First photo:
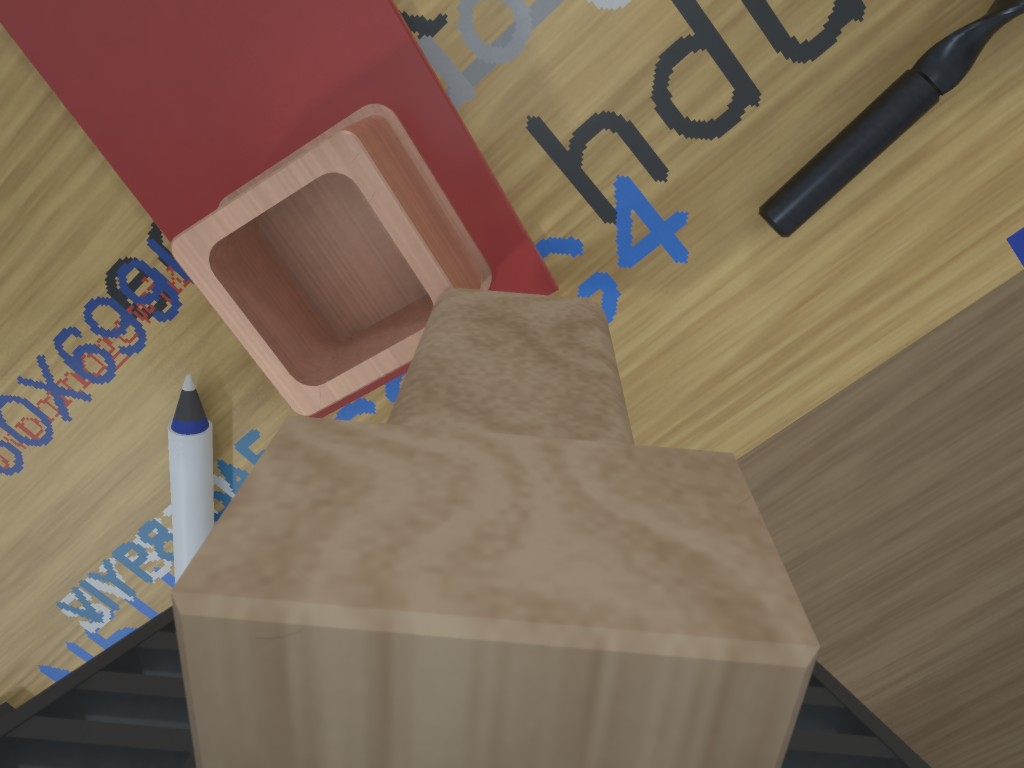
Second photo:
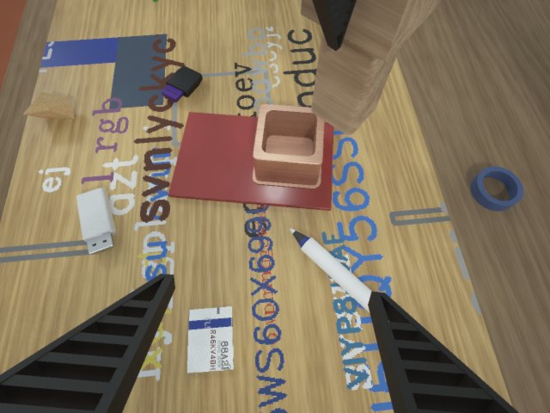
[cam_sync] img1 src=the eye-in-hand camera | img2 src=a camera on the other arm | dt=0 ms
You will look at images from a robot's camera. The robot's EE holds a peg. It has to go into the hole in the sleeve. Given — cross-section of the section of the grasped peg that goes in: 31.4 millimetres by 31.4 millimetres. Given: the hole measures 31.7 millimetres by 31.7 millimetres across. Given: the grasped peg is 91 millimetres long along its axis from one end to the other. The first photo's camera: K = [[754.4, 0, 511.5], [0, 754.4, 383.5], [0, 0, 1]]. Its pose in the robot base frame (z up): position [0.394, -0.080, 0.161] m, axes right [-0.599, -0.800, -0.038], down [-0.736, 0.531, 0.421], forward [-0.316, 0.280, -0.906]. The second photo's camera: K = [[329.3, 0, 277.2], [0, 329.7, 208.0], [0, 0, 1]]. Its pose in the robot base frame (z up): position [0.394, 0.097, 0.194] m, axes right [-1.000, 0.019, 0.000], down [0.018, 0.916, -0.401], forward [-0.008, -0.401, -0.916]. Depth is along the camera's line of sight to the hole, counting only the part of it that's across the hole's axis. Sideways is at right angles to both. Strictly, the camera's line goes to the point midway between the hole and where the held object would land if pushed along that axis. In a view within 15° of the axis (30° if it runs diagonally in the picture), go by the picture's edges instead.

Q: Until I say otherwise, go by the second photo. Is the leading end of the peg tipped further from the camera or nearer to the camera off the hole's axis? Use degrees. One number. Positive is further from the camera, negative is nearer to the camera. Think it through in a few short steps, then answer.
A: If it were straight, the peg would be seen about 42° from end-on
It's seen about 42° from end-on
Its tail end leans 42 - 42 = 0°
So: 0
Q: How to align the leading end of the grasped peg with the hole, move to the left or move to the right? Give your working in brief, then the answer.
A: Leading end at (343, 107), hole at (289, 132)
Gap along the axis ≈ 0.2 mm
Pushed straight in, it lands at (343, 107)
Its miss has a component of 48.8 px to the right
Scale that way ≈ 1.64 px/mm
Offset = 48.8 / 1.64 = 29.8 mm
So: left
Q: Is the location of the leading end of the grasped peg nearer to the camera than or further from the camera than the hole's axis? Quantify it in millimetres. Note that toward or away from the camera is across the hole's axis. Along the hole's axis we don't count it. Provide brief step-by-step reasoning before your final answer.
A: The second photo: leading end at (343, 107), hole at (289, 132)
The first photo: leading end at (515, 373), hole at (322, 286)
Let g be the gap along the axis, d the offset away from the second photo's camera, and s the offset to the right in the second photo
s ≈ 29.8 mm
In the second photo it looks 16.6 mm out along the axis: 0.6 g + 0.8 d - 0.1 s = 16.6
In the first photo it looks -10.9 mm out along the axis: 0.4 g - 0.85 d + 0.33 s = -10.9
Solving: g = 0.1 mm, d = 24.4 mm
So: further, 24.4 mm
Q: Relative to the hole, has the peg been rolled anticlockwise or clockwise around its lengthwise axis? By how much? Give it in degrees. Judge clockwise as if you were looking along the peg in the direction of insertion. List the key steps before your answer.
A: Across its leading end, its midline runs from (323, 95) to (364, 120)
Matched to the hole, that would run from (318, 105) to (369, 109)
So it's rolled about 35° clockwise
So: clockwise, 35 degrees
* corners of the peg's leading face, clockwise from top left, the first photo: (434, 286), (609, 300), (589, 452), (429, 439)
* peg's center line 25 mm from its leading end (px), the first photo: (510, 438)
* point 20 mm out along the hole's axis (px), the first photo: (288, 324)
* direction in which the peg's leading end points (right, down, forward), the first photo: [0.04, -0.42, 0.91]
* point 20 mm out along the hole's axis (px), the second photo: (291, 109)
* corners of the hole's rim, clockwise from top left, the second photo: (266, 109), (317, 113), (315, 157), (260, 152)
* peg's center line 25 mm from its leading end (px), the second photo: (352, 76)
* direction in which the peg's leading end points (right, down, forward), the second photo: [0.00, 0.40, 0.92]
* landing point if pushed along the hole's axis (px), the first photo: (515, 372)
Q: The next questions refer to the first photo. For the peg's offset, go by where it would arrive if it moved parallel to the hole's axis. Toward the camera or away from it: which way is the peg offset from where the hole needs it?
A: Away
